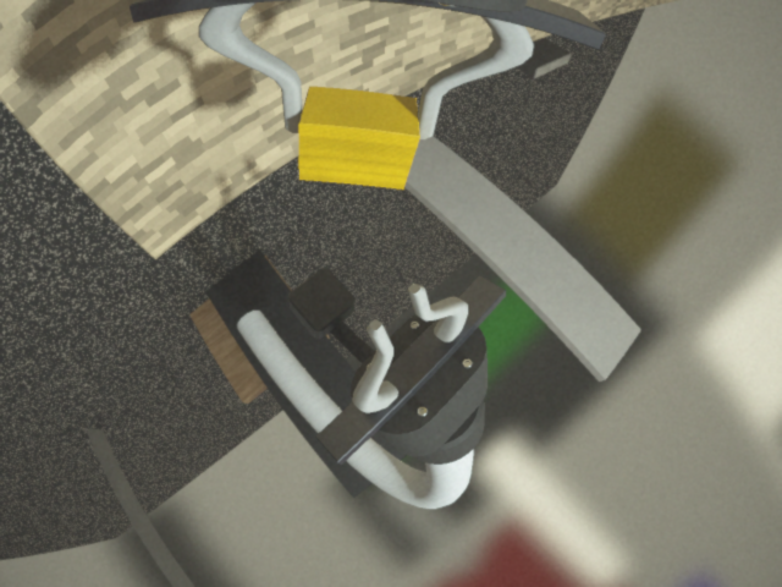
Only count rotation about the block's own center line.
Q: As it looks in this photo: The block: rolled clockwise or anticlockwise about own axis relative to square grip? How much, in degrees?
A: Clockwise, 1°
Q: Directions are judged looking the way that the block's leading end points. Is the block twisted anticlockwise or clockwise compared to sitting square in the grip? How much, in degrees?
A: Clockwise, 1°
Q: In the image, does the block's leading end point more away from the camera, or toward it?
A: Away
